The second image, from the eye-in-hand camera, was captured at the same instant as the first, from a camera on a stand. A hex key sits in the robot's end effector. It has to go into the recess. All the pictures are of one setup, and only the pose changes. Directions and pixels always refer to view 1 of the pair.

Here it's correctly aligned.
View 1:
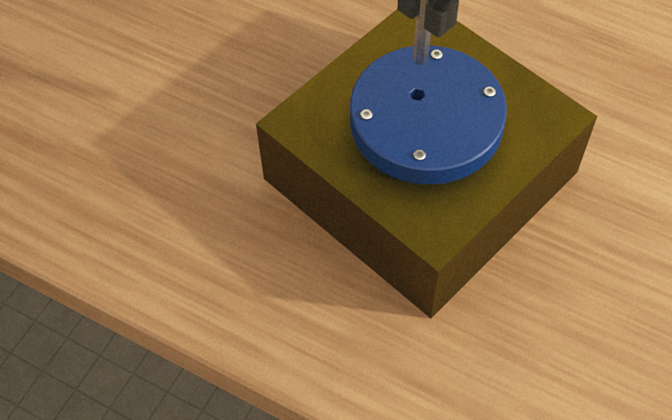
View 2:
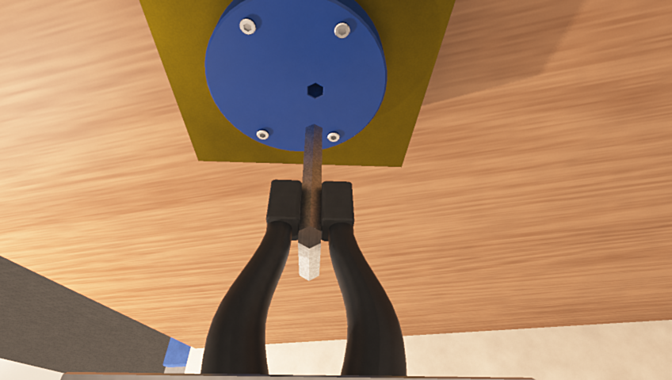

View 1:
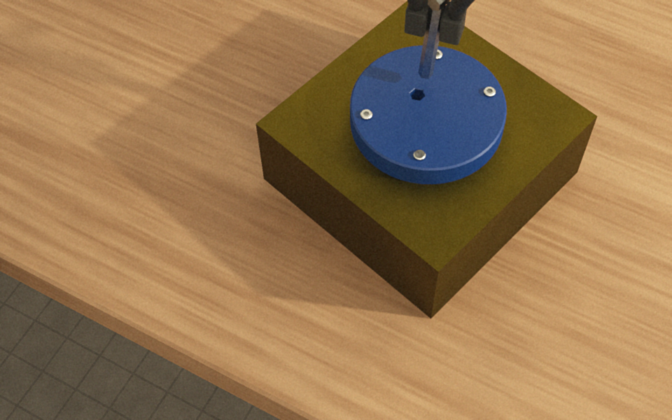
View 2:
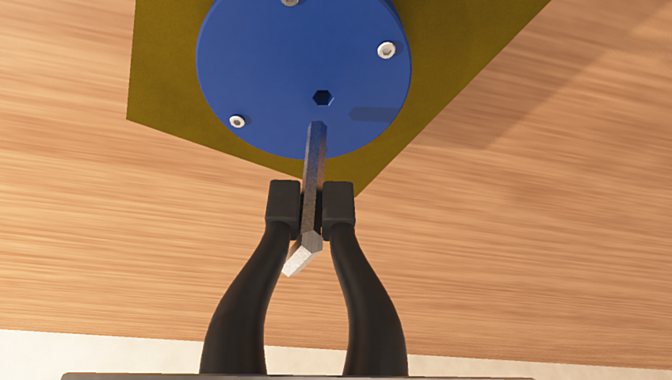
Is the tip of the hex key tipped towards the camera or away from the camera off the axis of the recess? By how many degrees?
towards, 4 degrees

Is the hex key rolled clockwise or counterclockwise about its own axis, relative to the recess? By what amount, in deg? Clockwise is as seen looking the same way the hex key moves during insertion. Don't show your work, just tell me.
counterclockwise, 5 degrees

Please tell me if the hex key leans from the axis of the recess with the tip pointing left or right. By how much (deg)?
left, 3 degrees

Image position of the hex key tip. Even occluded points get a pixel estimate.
(425,74)

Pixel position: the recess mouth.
(417,94)

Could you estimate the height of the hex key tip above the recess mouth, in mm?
9 mm
